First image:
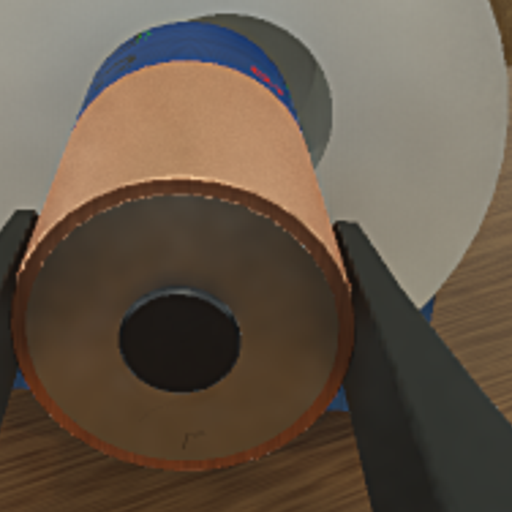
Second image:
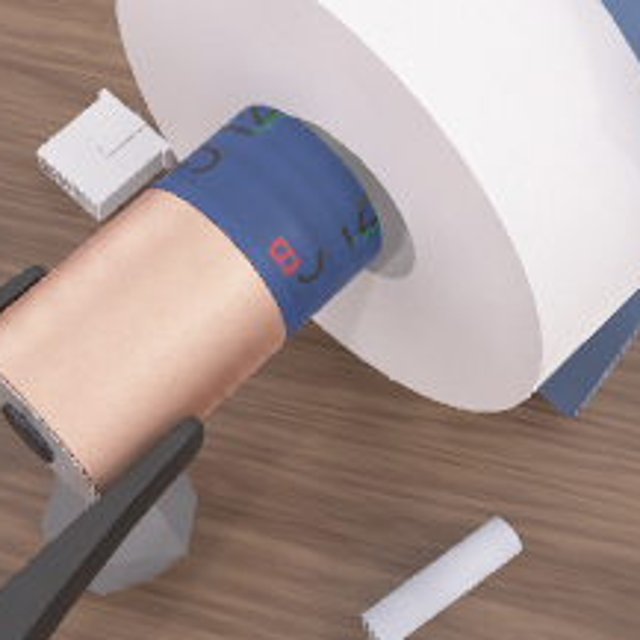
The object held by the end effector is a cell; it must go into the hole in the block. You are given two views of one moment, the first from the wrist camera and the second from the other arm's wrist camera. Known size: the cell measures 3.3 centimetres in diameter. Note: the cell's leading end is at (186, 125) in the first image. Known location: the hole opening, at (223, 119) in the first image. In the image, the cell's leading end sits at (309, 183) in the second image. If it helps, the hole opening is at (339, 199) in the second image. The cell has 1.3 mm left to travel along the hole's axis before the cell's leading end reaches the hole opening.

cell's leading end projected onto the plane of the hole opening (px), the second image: (314, 179)
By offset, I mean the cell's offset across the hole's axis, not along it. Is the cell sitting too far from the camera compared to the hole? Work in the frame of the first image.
Yes
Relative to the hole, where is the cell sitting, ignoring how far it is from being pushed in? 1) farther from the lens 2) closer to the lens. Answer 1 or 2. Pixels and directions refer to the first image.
1
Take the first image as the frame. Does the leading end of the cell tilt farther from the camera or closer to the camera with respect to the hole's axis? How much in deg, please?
1° farther
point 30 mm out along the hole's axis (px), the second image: (205, 314)
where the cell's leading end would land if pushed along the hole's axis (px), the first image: (187, 122)
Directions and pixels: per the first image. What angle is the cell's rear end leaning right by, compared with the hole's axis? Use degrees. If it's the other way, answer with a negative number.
1
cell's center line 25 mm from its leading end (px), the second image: (201, 279)
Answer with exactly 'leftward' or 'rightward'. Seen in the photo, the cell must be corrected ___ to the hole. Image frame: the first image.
rightward
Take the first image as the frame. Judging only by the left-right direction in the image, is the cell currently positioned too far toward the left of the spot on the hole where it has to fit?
Yes
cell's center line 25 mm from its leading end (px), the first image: (184, 188)
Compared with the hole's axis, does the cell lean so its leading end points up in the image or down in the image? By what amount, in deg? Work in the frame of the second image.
1° up
